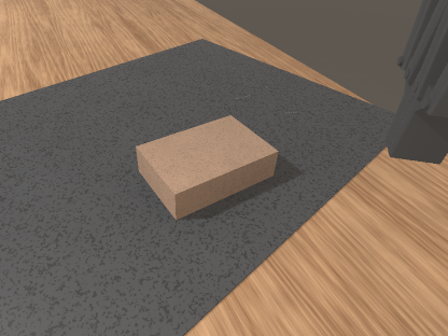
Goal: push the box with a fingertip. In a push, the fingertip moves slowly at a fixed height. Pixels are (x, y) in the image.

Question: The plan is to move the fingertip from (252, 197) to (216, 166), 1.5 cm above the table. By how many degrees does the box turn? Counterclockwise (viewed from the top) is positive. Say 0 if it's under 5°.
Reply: 0
